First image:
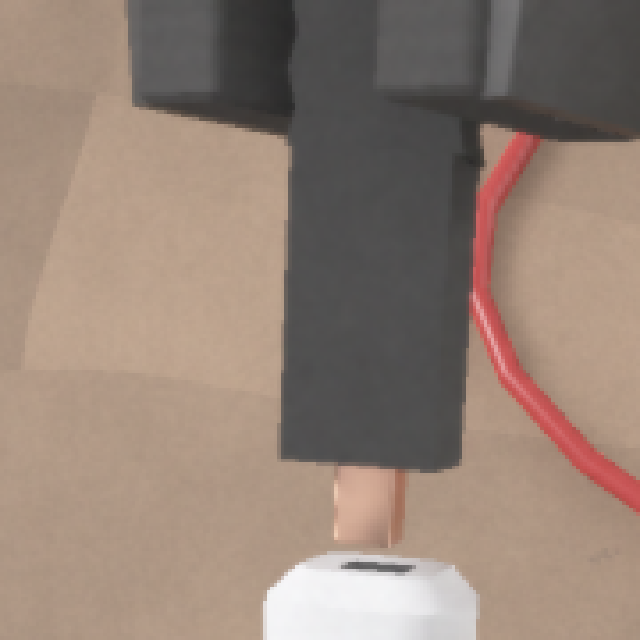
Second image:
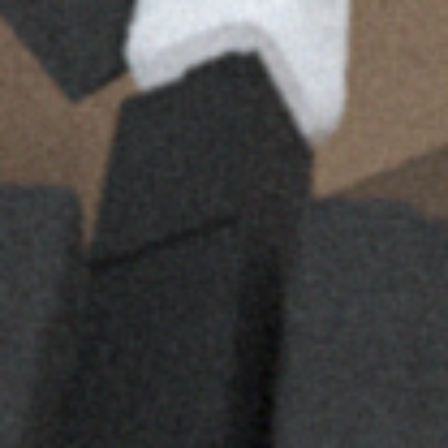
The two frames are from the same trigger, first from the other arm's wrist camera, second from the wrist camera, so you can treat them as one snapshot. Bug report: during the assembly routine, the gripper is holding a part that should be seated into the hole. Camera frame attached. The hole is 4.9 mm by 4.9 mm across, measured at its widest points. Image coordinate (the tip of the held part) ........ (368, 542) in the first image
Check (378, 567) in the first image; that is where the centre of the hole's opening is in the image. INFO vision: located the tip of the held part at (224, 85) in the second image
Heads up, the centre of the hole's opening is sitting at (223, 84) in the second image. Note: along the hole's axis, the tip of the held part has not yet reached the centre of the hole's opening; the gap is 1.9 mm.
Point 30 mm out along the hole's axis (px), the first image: (401, 134)
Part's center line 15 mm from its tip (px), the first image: (379, 329)
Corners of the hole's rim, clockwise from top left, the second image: (181, 70), (238, 48), (266, 99), (209, 120)
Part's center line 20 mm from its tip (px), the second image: (202, 238)
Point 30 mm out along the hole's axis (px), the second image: (189, 322)
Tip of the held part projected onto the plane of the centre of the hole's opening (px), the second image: (226, 73)
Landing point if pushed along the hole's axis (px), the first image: (367, 567)
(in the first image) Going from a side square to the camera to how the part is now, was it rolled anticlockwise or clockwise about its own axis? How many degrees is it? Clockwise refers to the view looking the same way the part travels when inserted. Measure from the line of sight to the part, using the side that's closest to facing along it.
Hard to tell from this view: probably between 25° clockwise and 3° anticlockwise. I'd look again from closer, or from another side.
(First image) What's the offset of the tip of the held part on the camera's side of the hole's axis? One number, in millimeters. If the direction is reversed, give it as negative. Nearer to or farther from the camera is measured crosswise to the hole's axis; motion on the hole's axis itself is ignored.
0.7
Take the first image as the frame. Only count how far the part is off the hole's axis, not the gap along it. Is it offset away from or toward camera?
Toward
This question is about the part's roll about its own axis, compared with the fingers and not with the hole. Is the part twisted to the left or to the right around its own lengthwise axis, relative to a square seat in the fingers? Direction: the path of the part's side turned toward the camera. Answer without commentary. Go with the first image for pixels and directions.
Right
